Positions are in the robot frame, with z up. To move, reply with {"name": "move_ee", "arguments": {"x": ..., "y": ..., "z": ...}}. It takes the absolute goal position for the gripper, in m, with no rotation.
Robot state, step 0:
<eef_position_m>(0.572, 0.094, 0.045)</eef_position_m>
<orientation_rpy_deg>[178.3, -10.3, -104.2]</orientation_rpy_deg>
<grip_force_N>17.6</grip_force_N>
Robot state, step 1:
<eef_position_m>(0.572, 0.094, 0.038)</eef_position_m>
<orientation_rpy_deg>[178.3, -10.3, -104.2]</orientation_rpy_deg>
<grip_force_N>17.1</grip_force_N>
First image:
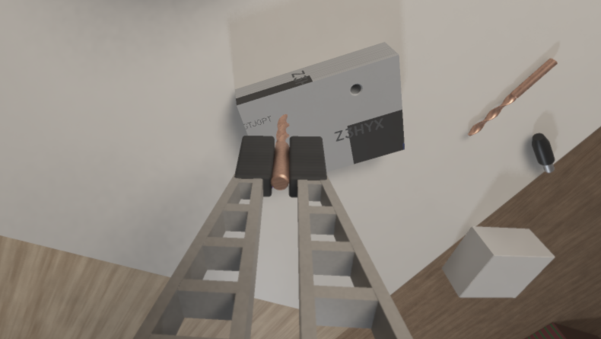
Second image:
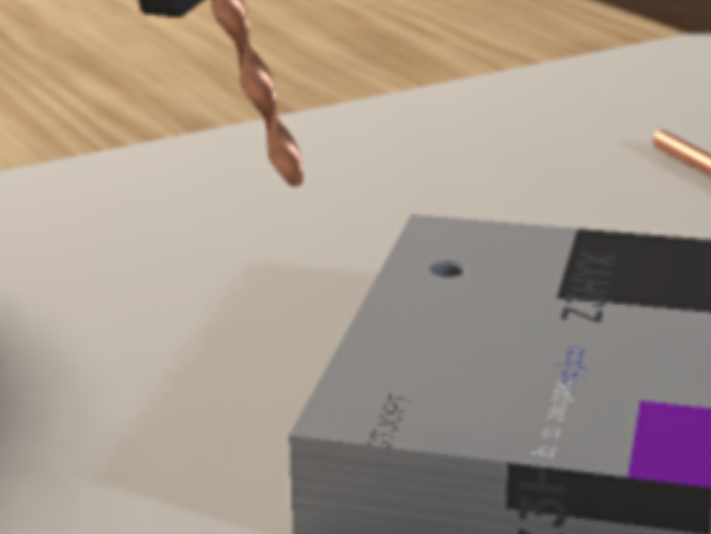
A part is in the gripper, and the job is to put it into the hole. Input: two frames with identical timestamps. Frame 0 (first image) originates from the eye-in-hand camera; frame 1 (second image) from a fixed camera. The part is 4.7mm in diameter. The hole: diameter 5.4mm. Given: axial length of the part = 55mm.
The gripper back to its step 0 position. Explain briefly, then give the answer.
Now at (0.572, 0.094, 0.038)
Move by (0.000, 0.000, 0.007)
x: 0.572 + 0.000 = 0.572
y: 0.094 + 0.000 = 0.094
z: 0.038 + 0.007 = 0.045
Answer: {"name": "move_ee", "arguments": {"x": 0.572, "y": 0.094, "z": 0.045}}
